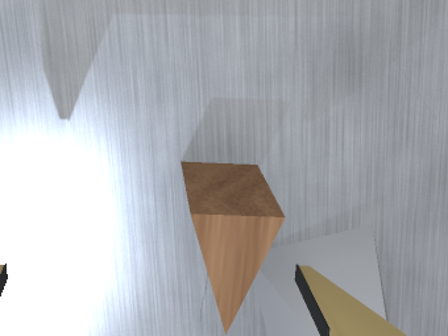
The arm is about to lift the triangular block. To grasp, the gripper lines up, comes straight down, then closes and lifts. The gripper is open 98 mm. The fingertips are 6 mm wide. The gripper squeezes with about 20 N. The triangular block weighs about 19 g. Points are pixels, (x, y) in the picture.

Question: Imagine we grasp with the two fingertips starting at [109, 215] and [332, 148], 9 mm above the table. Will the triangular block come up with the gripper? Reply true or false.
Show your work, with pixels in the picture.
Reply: Way in: clear.
The fingers overlap it by 28 mm from their tips.
Width at the pads: 32 mm
Once gripped, the pads press on it head-on.
Weight: about 19 g
Center of mass: [223, 224], 14 mm horizontally from the middle of where it's gripped
The pads can hold that.
Answer: true
